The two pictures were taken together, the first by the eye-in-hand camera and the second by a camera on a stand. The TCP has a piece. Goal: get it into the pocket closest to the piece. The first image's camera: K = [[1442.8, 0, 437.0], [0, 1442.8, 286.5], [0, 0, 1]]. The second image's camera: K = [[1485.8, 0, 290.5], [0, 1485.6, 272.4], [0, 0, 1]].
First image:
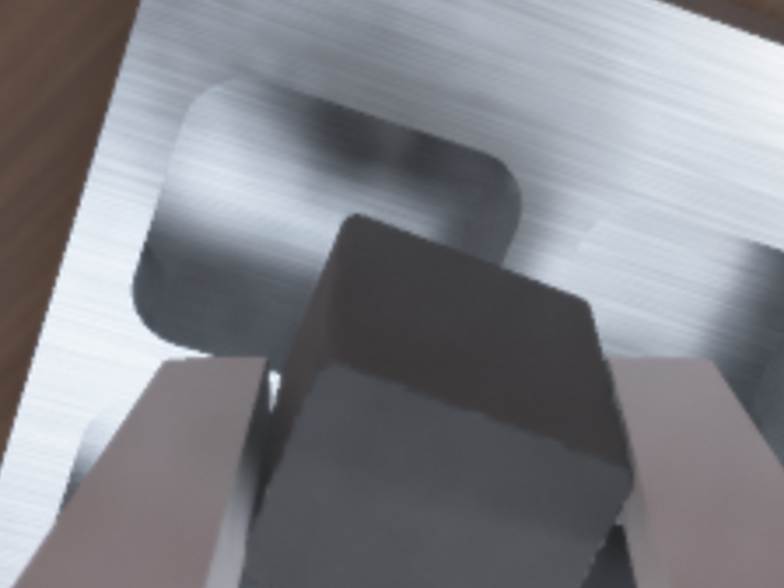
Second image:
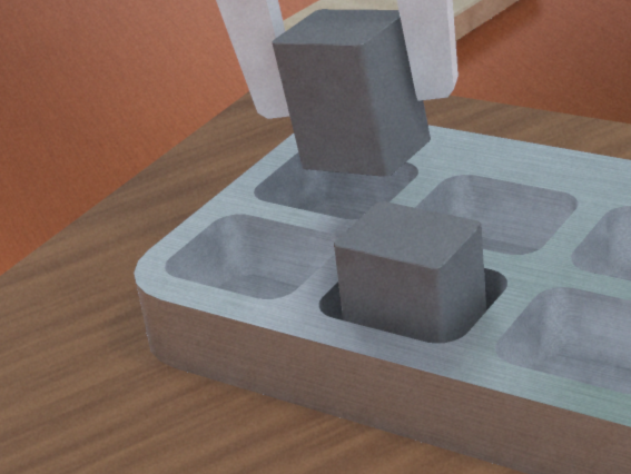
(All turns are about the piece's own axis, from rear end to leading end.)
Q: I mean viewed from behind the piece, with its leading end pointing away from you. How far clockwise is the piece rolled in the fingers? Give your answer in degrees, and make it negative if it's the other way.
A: 22.0
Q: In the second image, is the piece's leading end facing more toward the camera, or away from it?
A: away
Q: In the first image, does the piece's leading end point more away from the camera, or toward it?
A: away
